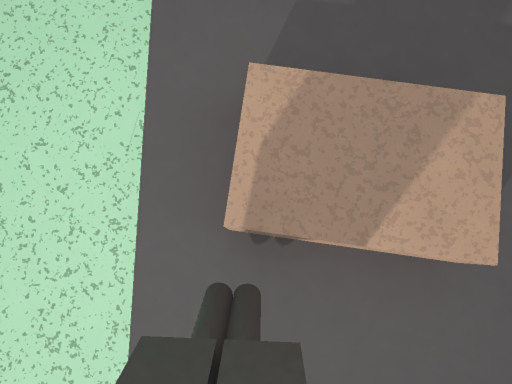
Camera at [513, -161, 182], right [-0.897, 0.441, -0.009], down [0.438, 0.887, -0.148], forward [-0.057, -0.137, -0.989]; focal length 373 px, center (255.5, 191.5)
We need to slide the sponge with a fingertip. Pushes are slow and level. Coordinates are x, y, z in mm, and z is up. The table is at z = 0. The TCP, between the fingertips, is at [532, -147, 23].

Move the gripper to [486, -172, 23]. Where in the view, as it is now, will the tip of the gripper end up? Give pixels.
[304, 195]

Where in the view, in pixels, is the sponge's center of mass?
[358, 167]

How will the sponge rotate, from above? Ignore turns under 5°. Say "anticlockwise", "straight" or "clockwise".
clockwise
